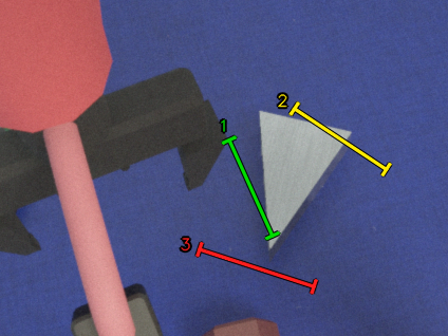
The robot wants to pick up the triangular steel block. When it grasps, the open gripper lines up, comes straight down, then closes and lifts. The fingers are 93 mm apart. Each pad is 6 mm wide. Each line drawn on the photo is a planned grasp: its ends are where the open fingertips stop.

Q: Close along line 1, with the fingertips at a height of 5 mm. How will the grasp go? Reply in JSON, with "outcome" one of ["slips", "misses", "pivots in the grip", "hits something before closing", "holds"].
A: {"outcome": "hits something before closing"}
